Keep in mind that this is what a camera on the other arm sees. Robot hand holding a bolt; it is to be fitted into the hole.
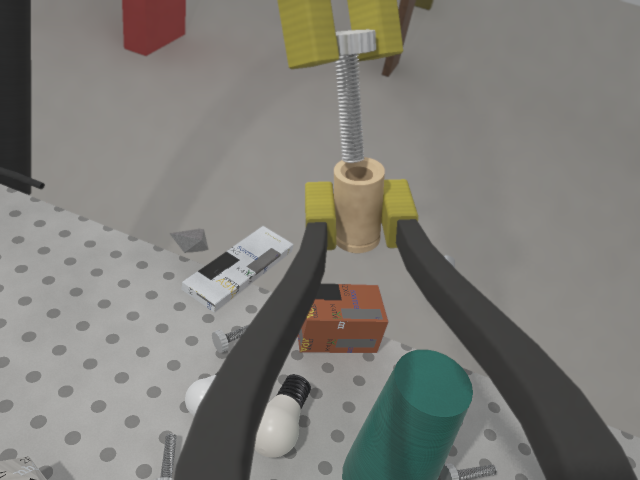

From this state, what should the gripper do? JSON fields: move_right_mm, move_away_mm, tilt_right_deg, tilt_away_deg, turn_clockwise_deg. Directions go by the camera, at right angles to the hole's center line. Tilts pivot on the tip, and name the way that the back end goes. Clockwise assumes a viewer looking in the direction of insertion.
{"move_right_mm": 1.6, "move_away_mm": -1.7, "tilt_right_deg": 5, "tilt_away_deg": -17, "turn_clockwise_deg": 0}
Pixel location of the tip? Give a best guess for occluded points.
(353, 159)
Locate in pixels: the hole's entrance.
(359, 170)
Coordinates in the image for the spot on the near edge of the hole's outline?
(359, 178)
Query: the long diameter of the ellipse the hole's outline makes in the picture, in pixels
28
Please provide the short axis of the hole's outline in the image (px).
16
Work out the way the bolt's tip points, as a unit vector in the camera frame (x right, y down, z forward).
[0.08, 0.92, 0.38]
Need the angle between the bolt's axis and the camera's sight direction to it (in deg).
75
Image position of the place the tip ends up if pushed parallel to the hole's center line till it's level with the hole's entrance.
(353, 166)
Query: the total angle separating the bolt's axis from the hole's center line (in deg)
18
